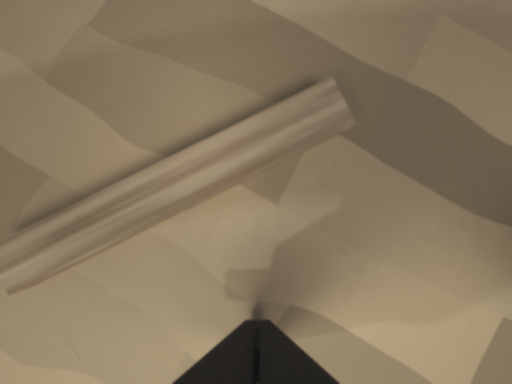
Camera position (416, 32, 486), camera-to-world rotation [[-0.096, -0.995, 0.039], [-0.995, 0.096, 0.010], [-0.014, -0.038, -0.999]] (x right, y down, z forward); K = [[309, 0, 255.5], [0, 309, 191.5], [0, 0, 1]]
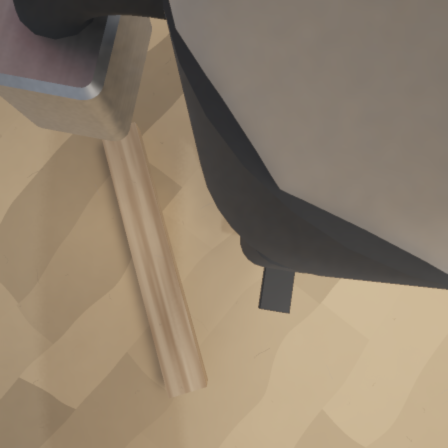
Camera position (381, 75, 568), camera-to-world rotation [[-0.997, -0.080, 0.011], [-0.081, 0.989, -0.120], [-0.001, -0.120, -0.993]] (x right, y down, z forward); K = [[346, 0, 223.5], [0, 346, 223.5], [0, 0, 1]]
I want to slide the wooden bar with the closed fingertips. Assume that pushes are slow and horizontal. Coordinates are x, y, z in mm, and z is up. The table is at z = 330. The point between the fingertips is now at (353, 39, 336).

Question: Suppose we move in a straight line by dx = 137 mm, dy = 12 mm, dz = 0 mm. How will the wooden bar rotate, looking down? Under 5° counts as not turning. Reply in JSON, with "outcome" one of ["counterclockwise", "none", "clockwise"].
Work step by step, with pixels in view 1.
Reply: The push goes from (257, 336) to (207, 58).
In view 1, it goes mostly up.
The center of mass is at (175, 186).
The push's line passes right of the center of mass.
Pushing up, right of the center of mass, turns it counterclockwise.
Answer: {"outcome": "counterclockwise"}

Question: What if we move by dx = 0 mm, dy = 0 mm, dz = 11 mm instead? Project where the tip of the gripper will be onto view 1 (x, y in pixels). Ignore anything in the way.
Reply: (257, 346)

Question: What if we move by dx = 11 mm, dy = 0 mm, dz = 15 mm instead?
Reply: (254, 324)
